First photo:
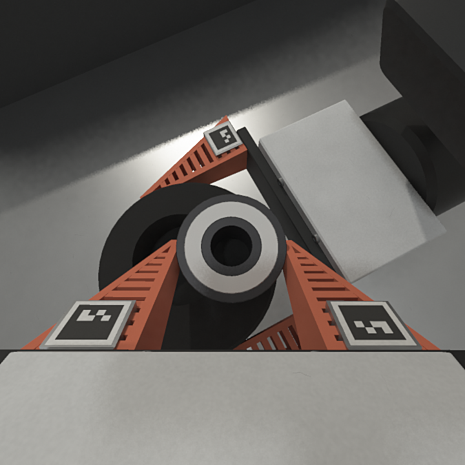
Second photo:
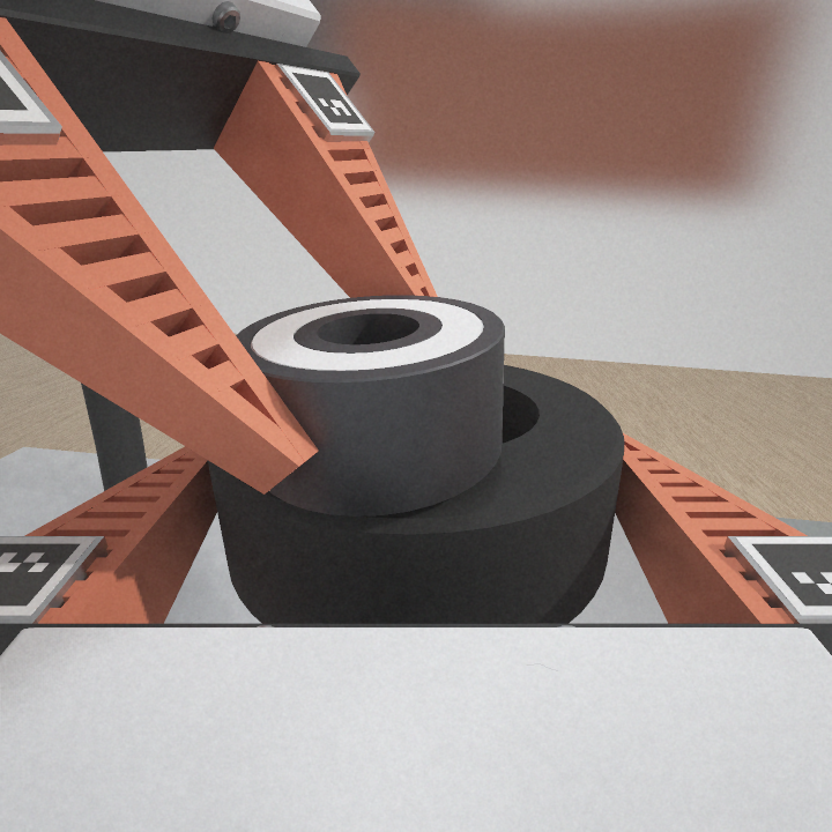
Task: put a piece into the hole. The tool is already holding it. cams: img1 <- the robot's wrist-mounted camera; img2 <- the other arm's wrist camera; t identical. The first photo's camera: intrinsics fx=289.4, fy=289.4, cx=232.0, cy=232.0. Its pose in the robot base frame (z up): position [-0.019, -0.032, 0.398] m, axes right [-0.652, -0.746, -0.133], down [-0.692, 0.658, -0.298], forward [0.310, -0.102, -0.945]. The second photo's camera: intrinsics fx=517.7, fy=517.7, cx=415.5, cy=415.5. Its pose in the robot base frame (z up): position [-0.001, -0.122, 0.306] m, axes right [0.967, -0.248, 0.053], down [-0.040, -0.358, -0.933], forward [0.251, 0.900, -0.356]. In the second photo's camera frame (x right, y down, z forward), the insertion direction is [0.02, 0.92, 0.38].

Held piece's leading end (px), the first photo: (231, 255)
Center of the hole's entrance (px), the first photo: (177, 258)
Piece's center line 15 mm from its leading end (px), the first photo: (231, 248)
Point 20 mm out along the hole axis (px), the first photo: (164, 250)
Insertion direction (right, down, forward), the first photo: [0.08, 0.25, 0.96]
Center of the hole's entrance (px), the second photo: (437, 407)
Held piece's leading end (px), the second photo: (379, 440)
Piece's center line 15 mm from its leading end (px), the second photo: (371, 362)
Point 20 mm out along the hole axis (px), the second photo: (437, 318)
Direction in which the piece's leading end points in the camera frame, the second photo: [0.05, 0.89, 0.45]
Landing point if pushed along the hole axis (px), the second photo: (380, 456)
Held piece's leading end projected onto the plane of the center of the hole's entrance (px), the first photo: (231, 256)

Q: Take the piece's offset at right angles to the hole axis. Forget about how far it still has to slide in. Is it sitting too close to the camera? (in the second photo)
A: Yes

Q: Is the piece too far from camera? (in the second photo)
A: No

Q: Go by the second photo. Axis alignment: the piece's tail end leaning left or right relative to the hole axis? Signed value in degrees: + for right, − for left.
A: -2

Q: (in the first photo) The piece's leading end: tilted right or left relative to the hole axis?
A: Left

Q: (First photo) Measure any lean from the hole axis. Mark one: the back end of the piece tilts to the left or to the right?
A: right
